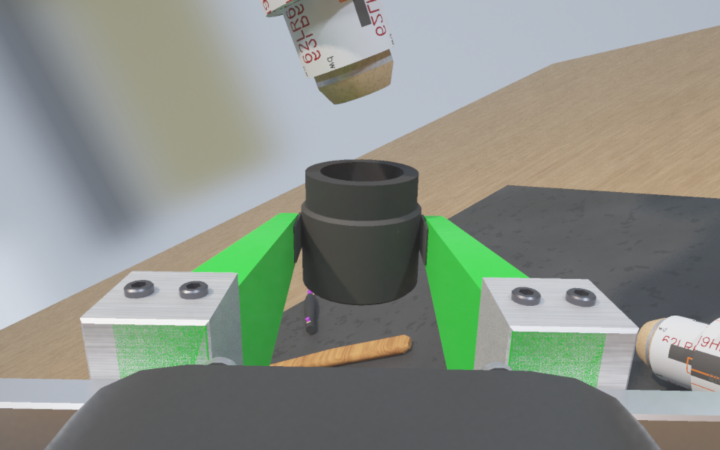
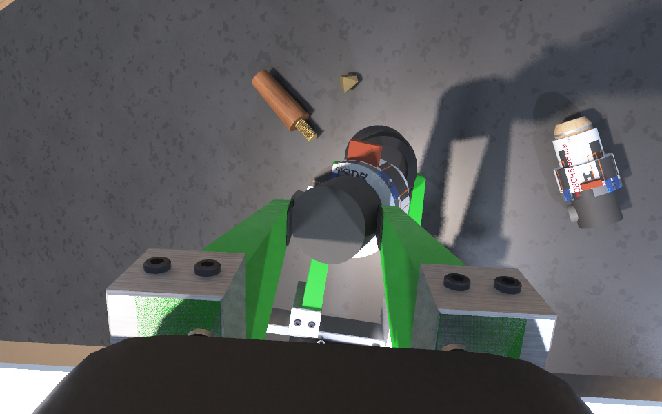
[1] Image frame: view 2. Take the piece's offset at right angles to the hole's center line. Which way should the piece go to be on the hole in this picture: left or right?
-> right

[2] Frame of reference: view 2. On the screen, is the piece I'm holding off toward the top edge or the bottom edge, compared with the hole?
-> bottom

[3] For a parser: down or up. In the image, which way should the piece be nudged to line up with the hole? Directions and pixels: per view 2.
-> up

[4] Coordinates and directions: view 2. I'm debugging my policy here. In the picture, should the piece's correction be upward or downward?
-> Upward

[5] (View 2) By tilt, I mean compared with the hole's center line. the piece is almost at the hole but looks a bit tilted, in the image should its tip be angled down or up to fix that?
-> its tip should be angled up.

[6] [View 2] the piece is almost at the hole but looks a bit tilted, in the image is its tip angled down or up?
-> its tip is angled down.

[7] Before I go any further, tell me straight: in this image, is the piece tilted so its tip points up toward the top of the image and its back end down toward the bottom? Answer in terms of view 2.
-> No

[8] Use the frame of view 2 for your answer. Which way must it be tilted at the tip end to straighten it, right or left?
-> left

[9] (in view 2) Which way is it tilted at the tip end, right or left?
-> right

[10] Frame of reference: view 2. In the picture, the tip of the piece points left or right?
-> right
